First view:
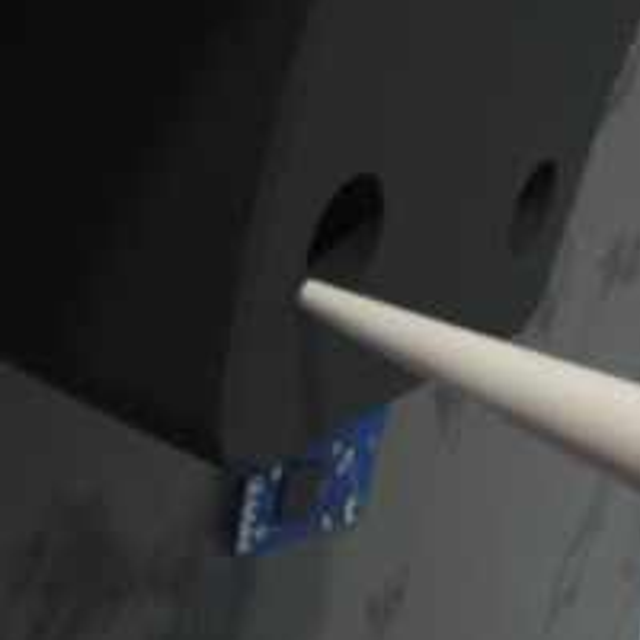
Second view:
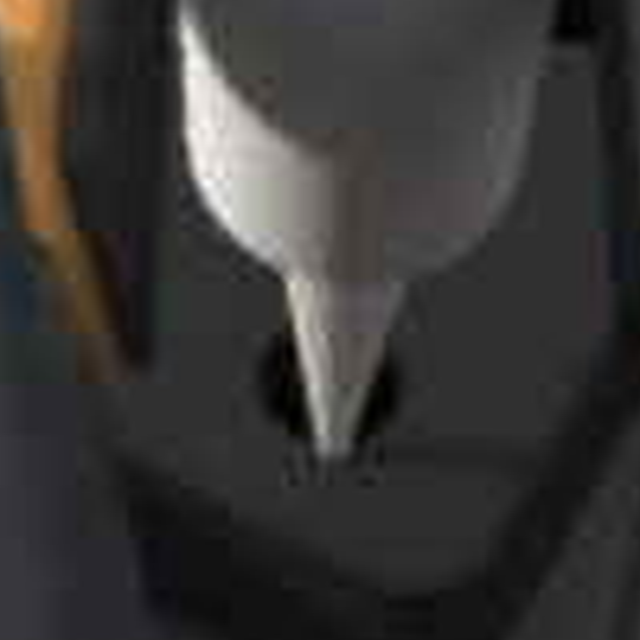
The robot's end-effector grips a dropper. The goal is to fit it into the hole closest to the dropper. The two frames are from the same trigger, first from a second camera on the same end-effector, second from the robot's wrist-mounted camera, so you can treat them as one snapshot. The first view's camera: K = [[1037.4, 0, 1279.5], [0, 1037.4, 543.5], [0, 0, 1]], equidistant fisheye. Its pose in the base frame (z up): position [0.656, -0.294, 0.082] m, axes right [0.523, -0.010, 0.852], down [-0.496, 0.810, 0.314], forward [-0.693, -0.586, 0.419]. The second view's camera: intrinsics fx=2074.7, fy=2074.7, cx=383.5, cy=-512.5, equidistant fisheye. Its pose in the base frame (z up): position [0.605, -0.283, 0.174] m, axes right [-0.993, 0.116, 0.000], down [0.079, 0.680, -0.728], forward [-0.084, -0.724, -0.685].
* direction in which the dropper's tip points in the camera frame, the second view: [-0.05, 0.72, 0.69]
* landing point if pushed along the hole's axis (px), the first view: (304, 292)
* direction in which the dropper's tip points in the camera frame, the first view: [-0.83, -0.35, -0.44]
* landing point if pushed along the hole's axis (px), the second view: (333, 446)
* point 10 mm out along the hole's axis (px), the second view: (328, 318)
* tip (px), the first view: (306, 293)
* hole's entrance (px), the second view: (332, 378)
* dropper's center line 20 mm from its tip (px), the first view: (557, 403)
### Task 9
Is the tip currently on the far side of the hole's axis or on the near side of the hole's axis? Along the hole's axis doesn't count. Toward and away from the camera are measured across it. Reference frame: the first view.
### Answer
near side
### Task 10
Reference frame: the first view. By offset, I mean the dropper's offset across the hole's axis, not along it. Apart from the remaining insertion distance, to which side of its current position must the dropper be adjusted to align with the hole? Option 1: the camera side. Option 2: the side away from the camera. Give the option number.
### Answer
2
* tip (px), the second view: (333, 445)
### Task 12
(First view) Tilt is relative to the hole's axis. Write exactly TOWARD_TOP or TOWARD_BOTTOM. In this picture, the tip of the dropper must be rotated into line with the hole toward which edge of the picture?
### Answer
TOWARD_BOTTOM
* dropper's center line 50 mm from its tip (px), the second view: (361, 67)
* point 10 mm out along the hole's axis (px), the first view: (461, 289)
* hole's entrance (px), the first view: (345, 245)
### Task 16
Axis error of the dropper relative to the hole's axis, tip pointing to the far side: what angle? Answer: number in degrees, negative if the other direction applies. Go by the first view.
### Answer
-2
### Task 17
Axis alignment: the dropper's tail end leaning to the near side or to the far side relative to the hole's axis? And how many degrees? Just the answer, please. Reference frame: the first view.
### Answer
far side, 2 degrees
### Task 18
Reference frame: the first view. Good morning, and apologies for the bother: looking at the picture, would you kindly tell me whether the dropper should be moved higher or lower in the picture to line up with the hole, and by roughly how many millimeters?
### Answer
Higher, by 4 mm
